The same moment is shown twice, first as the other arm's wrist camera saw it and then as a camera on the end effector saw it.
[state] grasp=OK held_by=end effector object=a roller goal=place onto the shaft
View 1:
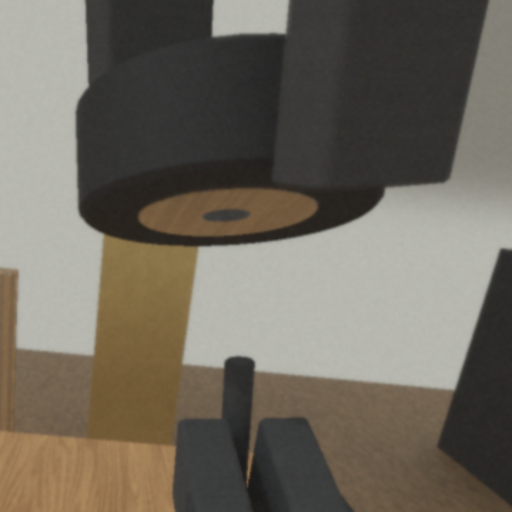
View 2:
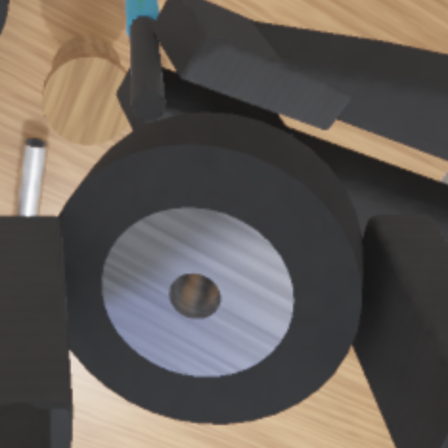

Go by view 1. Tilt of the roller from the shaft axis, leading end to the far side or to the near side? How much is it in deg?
near side, 16 degrees

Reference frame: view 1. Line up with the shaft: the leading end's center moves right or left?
right

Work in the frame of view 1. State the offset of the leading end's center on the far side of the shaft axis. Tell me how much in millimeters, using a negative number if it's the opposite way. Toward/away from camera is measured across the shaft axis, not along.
-14

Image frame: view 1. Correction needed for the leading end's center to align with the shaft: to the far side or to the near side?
far side

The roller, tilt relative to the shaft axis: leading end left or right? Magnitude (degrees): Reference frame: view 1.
right, 3 degrees
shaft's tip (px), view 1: x=239, y=359
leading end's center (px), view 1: x=226, y=215
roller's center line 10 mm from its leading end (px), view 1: x=226, y=144
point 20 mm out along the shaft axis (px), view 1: x=246, y=244
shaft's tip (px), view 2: x=148, y=107
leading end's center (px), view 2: x=210, y=251
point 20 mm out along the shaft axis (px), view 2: x=152, y=166
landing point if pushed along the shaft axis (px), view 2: x=198, y=168
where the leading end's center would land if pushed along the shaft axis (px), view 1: x=218, y=380

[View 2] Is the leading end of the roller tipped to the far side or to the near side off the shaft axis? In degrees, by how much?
far side, 10 degrees

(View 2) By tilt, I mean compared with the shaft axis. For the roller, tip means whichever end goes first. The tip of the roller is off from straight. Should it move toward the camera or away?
toward
